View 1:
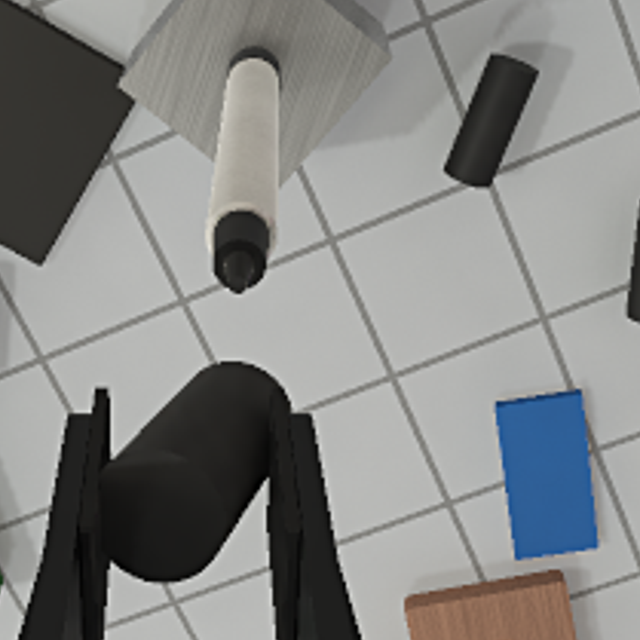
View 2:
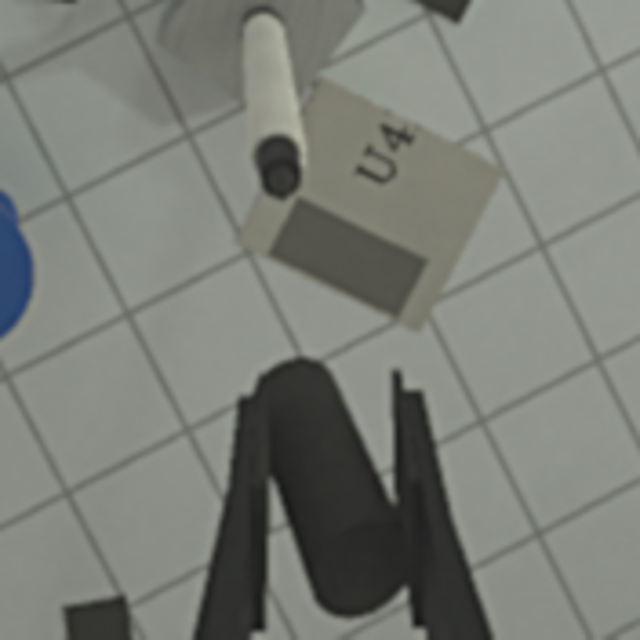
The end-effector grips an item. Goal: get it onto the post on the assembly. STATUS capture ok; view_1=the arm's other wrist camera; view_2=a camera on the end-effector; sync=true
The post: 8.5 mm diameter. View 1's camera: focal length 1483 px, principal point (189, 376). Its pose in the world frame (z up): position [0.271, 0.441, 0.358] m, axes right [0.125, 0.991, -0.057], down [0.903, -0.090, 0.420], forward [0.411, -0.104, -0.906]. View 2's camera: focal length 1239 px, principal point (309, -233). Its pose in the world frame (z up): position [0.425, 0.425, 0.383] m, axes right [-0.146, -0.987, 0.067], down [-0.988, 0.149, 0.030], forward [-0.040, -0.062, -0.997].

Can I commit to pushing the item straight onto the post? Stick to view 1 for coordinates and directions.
Not yet. Tilt the item's rear end 12° right and 8° away from the camera, pivoting on its leading end. Shift the item 0.9 mm left and 6.6 mm away from the camera. Then guide it straight on.
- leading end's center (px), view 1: (236, 416)
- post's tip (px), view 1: (237, 285)
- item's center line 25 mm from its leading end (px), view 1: (168, 501)
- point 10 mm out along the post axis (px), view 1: (235, 313)
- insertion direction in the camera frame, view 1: [0.06, -0.42, 0.91]
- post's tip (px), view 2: (282, 194)
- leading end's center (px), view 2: (293, 396)
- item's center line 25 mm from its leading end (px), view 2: (351, 542)
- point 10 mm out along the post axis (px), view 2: (285, 216)
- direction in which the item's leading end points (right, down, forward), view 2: [-0.27, -0.17, 0.95]
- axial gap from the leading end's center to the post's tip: 53.5 mm
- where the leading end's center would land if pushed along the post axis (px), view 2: (276, 232)
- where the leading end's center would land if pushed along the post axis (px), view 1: (247, 239)

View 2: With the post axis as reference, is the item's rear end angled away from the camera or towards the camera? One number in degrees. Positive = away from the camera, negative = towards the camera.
10

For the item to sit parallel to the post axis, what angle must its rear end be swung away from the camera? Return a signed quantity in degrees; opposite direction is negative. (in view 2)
-10

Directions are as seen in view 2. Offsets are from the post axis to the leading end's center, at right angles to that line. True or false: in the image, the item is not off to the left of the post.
False
